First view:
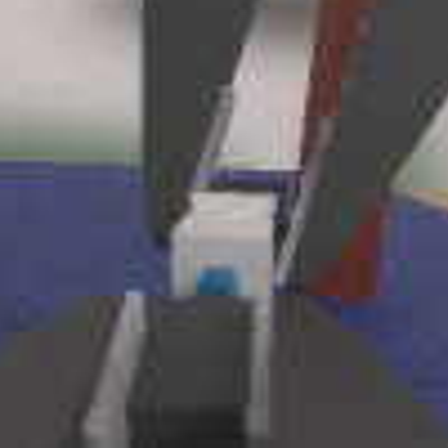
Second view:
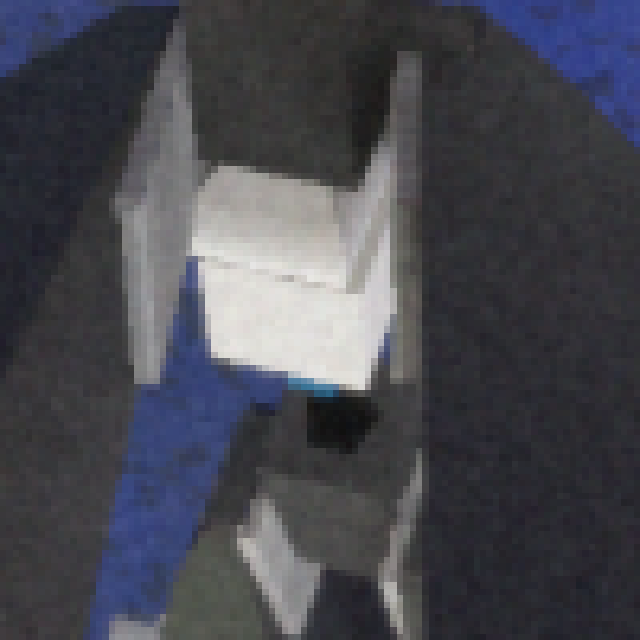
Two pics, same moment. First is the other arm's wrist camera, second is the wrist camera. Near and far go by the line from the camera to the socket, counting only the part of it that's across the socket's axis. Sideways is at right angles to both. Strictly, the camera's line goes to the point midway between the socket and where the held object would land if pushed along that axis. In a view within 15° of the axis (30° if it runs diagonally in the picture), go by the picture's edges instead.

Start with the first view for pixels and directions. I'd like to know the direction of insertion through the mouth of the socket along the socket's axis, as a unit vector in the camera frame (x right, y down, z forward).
[-0.01, 0.38, -0.93]
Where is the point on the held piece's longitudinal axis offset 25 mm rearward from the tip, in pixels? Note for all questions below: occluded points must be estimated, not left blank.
[230, 258]
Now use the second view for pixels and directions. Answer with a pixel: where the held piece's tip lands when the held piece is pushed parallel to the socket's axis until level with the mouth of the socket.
[337, 417]
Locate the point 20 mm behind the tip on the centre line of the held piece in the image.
[309, 219]
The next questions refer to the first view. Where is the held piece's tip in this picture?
[211, 303]
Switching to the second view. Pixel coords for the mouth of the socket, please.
[340, 417]
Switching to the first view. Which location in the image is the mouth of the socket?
[207, 344]
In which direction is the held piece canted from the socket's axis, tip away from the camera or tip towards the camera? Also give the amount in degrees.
Towards, 10°
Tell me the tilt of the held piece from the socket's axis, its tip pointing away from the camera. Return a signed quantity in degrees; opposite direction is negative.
-10
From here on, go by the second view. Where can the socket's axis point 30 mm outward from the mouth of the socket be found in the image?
[287, 257]
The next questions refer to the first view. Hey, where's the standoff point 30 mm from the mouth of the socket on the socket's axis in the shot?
[221, 246]
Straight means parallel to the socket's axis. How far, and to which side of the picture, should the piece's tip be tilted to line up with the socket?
4° to the right
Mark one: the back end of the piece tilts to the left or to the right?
right
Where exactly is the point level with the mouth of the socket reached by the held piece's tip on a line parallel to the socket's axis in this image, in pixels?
[205, 343]
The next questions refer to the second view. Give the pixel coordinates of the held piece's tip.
[320, 366]
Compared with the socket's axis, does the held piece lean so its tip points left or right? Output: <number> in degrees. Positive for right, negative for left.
-8
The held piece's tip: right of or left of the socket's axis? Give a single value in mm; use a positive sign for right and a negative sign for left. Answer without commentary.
-0.2
